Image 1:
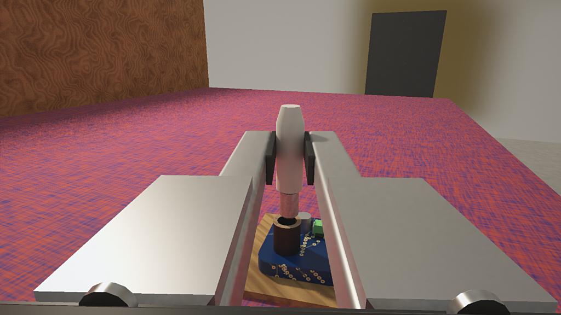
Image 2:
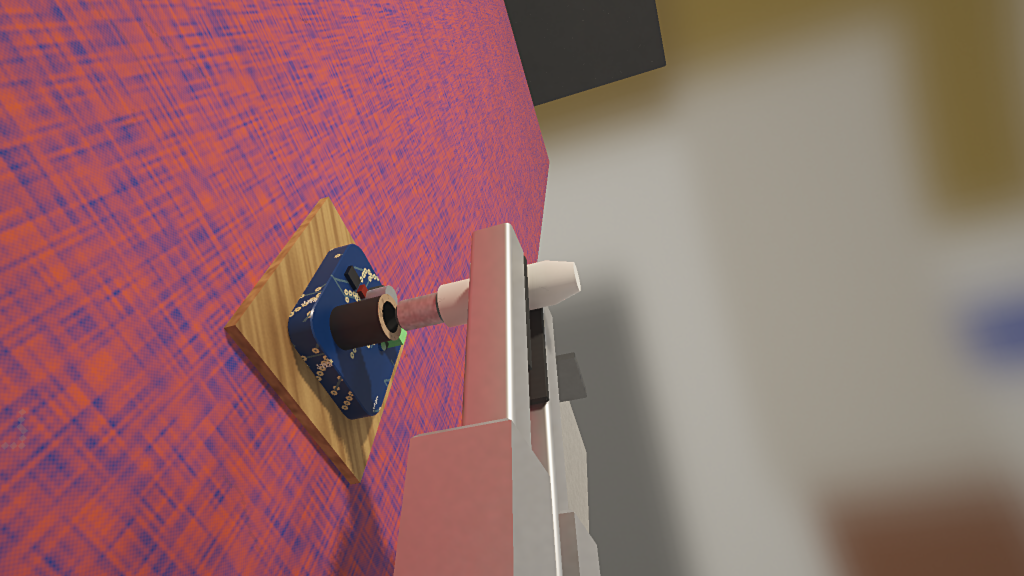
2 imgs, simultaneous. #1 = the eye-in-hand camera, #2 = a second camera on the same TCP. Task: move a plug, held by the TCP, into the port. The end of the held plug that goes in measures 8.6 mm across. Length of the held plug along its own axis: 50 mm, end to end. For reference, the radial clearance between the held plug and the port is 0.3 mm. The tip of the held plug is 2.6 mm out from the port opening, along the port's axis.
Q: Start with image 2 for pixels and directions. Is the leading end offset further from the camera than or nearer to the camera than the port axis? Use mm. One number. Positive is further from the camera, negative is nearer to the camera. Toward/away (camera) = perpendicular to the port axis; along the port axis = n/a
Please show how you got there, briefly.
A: Image 2: leading end at [400, 316], port at [390, 317]
Image 1: leading end at [289, 215], port at [287, 220]
Let g be the gap along the axis, d the offset away from image 2's camera, and s the offset downward in image 2
s ≈ 0.5 mm
In image 2 it looks 2.6 mm out along the axis: 0.9 g + 0.44 d = 2.6
In image 1 it looks 0.8 mm across the axis (right is positive): 0.72 d + 0.69 s = 0.8
Solving: g = 2.6 mm, d = 0.6 mm
So: 0.6
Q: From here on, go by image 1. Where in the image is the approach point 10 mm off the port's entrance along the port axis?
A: [287, 201]
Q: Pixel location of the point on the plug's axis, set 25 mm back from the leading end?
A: [289, 164]
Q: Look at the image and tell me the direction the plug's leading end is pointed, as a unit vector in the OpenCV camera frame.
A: [-0.01, 0.95, 0.32]
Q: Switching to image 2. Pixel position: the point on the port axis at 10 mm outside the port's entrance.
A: [423, 309]
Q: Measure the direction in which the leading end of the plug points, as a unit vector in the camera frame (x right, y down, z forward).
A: [-0.95, 0.22, 0.22]
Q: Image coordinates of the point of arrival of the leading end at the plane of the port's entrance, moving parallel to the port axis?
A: [391, 318]
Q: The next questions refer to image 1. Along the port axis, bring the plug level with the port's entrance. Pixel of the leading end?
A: [288, 220]
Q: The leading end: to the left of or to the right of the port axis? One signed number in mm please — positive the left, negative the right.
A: -0.8
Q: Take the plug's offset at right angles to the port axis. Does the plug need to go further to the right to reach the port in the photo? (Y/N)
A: N
